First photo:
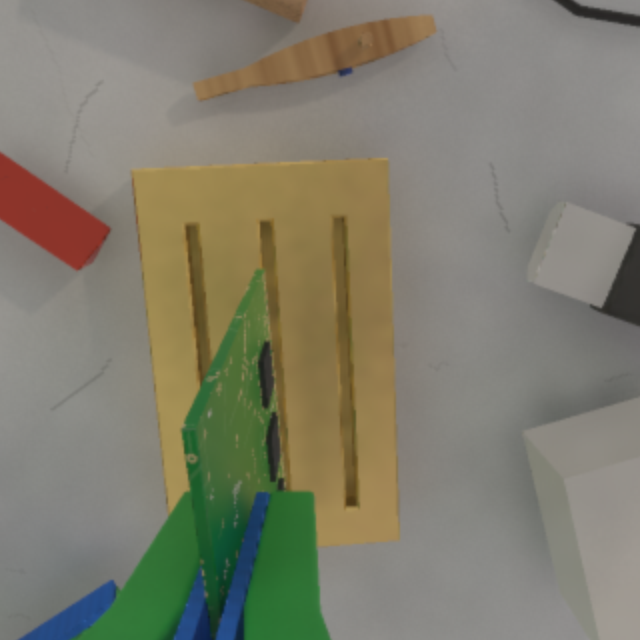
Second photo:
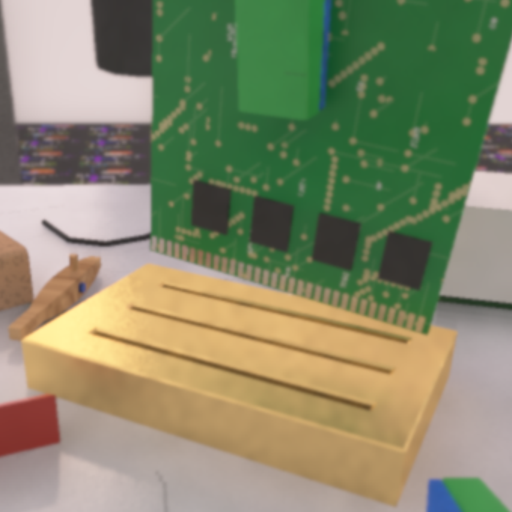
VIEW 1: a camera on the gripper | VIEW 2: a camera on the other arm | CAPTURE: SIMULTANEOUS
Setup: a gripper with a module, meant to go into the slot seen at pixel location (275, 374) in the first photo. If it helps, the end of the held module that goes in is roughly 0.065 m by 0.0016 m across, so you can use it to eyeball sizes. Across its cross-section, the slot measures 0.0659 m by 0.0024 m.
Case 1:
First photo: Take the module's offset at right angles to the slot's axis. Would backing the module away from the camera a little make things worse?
Yes
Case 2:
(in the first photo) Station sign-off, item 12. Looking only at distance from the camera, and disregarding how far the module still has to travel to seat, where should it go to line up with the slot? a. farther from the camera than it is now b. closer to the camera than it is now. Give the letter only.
b
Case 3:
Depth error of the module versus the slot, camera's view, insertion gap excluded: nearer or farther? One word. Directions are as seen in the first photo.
farther
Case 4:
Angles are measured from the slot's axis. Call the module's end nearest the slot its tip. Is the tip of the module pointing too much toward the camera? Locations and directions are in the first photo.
Yes
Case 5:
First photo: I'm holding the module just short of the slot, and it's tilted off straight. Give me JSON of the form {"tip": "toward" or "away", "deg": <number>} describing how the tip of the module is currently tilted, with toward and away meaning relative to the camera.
{"tip": "toward", "deg": 6}
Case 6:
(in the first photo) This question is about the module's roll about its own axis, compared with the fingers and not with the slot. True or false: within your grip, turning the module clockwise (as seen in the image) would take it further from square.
False
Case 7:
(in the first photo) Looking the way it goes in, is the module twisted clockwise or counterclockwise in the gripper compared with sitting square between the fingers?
It's twisted counterclockwise in the gripper.
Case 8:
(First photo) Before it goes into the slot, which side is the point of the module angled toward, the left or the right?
It's angled toward the right.
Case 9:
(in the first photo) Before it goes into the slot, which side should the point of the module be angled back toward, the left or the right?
It should be angled back toward the left.
